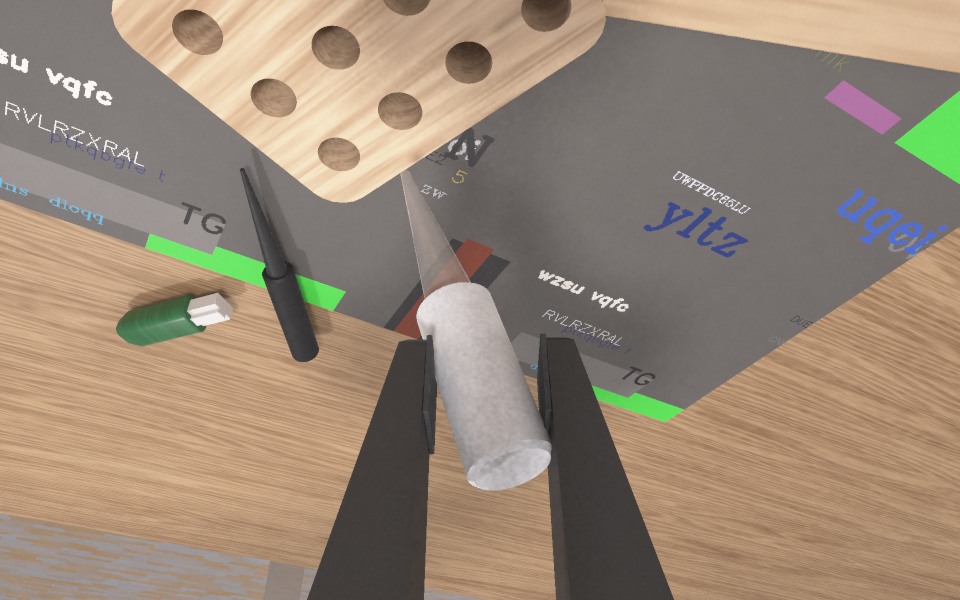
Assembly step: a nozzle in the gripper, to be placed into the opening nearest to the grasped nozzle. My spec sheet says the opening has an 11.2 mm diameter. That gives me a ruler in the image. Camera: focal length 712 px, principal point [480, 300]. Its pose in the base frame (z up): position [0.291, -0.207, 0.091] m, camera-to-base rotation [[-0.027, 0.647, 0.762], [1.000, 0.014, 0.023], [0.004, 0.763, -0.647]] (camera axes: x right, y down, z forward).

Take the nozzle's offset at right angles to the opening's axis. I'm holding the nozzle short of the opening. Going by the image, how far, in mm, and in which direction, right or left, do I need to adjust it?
3 mm, left

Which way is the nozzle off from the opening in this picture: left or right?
right

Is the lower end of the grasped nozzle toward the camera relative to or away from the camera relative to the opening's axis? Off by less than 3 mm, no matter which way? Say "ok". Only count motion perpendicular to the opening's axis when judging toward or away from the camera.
ok

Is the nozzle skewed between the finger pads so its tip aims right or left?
left

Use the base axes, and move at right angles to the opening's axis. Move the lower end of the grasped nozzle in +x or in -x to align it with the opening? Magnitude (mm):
0 mm

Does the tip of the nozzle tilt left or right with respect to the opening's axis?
left

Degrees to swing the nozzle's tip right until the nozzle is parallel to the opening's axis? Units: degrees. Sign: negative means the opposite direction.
17

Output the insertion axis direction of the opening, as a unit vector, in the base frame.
[0.00, 0.00, -1.00]

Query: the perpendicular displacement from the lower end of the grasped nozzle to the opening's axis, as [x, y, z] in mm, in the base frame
[0.2, -2.8, 0.0]
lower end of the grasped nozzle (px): [405, 173]
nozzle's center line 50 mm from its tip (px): [466, 341]
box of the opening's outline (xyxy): [378, 92, 422, 129]
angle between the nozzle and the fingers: 17°
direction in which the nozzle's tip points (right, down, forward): [-0.29, -0.74, 0.61]

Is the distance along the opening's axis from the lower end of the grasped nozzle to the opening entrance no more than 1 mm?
no
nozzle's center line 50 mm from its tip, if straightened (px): [387, 349]
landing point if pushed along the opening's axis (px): [411, 111]
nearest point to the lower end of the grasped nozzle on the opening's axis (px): [392, 174]
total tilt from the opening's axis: 17°
